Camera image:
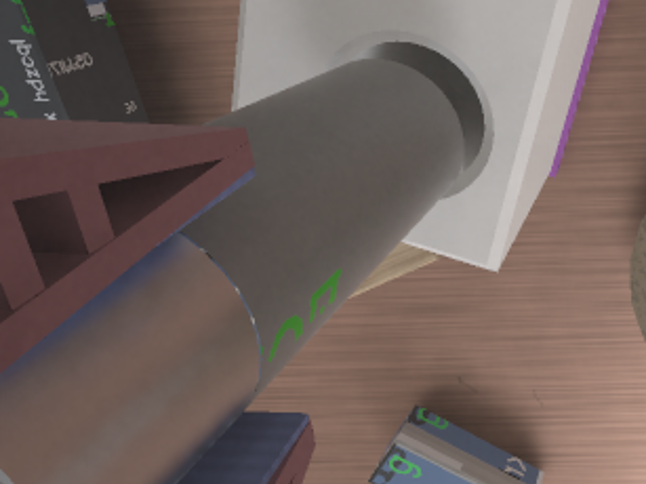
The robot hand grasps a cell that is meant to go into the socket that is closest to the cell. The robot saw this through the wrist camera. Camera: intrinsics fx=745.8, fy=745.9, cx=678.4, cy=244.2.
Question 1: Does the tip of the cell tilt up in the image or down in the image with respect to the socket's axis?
Down

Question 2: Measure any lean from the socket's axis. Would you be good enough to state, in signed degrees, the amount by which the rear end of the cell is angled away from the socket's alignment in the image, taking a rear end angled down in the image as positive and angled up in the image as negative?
-2.2°
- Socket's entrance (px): (405, 120)
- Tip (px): (387, 137)
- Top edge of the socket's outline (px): (393, 44)
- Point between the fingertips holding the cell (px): (178, 299)
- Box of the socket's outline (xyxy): [329, 44, 480, 190]
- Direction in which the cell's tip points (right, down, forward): [0.03, -0.41, 0.91]
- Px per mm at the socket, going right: 6.9
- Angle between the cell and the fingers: 3.0°
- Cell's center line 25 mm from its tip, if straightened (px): (296, 211)
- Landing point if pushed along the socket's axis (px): (407, 120)
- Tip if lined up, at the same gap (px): (386, 137)
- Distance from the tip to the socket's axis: 0.2 mm
